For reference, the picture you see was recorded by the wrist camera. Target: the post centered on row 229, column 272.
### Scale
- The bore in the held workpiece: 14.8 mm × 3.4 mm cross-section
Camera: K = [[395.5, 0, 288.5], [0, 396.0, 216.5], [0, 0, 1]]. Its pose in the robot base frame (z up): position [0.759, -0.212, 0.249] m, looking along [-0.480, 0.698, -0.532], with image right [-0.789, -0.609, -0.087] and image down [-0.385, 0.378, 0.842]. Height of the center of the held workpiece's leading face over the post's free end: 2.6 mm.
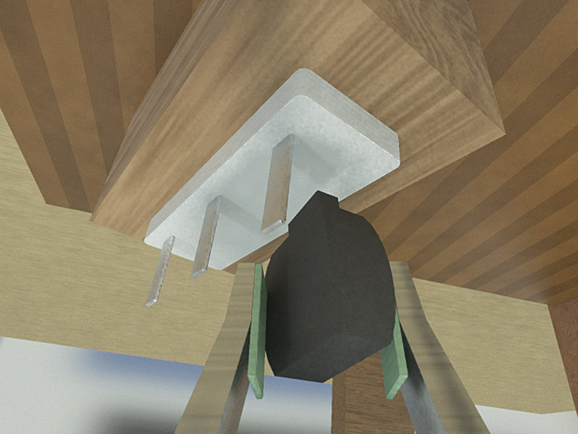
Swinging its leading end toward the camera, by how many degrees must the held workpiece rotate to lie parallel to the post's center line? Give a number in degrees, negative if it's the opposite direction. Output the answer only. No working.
9
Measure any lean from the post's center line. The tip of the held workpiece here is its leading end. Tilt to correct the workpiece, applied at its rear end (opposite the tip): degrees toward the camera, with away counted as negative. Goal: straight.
-9°
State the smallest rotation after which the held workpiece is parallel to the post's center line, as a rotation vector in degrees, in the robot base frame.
[-11, 1, 0]
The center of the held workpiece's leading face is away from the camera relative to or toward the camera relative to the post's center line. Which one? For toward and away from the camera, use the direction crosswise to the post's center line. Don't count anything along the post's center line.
toward
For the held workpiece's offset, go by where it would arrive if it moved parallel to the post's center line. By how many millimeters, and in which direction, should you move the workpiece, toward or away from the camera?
19.2 mm away from the camera
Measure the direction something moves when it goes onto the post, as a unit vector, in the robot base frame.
[0.00, 0.00, -1.00]
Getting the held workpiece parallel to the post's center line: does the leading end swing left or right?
right
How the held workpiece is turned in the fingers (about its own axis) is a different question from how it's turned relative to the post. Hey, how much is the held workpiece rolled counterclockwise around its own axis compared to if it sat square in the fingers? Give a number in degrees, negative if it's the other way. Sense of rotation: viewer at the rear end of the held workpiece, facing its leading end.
-31
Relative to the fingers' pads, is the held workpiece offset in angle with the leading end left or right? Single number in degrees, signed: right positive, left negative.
-3
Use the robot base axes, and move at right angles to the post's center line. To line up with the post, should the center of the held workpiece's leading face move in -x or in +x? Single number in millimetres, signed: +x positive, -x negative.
0.1
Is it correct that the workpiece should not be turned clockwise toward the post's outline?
No
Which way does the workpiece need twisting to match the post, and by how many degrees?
Clockwise, 9°
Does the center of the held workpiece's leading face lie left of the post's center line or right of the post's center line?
right
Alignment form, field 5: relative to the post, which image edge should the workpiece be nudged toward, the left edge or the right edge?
Left edge
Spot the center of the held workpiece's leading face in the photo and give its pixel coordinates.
(312, 211)
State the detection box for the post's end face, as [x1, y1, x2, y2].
[261, 222, 284, 235]
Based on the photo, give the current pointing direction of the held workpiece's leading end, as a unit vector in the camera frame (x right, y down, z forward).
[-0.05, -0.76, 0.65]
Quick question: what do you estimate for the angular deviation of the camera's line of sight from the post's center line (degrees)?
60 deg
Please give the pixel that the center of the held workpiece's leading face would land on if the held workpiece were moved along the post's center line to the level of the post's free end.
(312, 204)
